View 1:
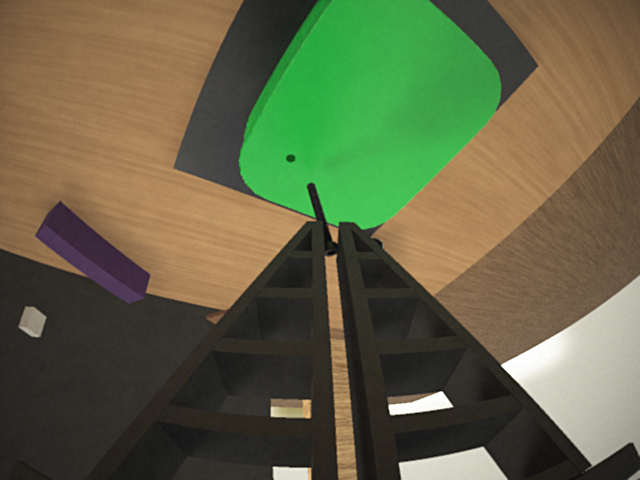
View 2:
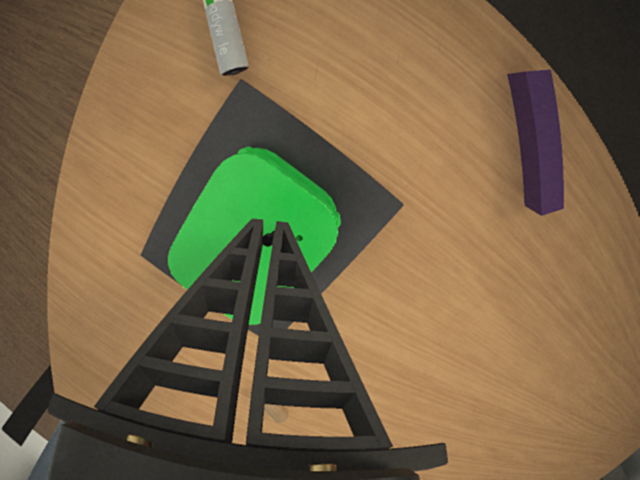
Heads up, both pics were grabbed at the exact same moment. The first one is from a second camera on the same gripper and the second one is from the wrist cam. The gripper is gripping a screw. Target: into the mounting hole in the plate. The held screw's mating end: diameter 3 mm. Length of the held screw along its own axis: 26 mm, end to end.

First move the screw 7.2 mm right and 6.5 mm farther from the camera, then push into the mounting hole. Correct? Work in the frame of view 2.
No. Swing the screw's back end 10 degrees right and 5 degrees farther from the camera, pivoting on its leading end. Then make that move, and guide it straight in.
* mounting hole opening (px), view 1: [290, 158]
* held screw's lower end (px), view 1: [310, 185]
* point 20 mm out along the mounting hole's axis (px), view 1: [292, 199]
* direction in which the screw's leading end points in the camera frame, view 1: [-0.22, -0.82, 0.53]
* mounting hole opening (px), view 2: [299, 238]
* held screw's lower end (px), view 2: [286, 224]
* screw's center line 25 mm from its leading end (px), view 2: [268, 240]
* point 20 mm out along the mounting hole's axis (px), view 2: [295, 257]
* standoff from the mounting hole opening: 4.9 mm
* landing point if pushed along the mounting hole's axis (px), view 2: [287, 221]
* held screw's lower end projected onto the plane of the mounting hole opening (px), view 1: [309, 176]
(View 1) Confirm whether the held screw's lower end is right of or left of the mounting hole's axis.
right
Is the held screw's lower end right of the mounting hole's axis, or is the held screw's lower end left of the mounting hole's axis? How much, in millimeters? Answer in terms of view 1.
right, 5.8 mm
